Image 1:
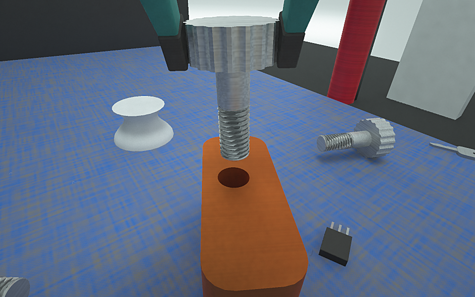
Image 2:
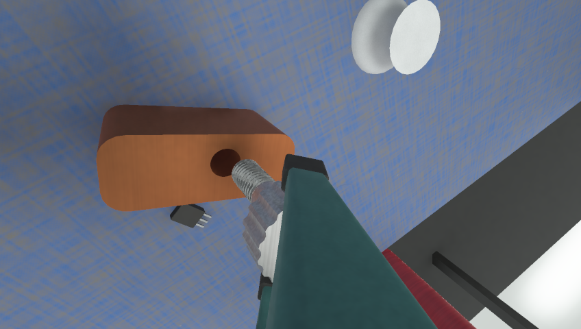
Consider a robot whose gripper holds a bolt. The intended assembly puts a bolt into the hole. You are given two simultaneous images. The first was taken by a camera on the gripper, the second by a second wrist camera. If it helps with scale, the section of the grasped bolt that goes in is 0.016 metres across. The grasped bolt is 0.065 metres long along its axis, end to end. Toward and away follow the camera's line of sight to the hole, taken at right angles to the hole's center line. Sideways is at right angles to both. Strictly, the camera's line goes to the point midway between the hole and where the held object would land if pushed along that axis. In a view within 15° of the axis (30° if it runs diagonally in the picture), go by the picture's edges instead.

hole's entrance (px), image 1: [233, 177]
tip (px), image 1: [234, 153]
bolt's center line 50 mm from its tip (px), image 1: [232, 58]
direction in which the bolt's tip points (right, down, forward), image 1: [0.02, 0.84, 0.54]
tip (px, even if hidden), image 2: [245, 171]
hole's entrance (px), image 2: [225, 163]
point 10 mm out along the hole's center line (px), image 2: [231, 170]
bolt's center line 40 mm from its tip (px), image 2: [277, 208]
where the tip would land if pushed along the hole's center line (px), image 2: [239, 164]
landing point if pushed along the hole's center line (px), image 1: [234, 168]
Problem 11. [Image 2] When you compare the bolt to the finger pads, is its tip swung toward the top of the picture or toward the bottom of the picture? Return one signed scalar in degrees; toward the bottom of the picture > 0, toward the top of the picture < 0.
0
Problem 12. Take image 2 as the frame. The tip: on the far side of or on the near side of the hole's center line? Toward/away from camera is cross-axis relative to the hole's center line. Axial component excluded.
far side
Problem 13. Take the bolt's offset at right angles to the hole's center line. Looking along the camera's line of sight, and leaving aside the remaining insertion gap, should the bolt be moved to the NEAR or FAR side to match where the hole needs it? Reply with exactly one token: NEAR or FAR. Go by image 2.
NEAR
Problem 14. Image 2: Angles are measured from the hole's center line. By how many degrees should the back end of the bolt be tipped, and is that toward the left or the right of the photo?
2°, toward the left.
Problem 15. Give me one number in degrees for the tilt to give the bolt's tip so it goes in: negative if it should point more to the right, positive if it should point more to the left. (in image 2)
-2°
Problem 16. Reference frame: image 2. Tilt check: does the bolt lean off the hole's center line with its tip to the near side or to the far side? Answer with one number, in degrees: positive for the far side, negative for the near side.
+2
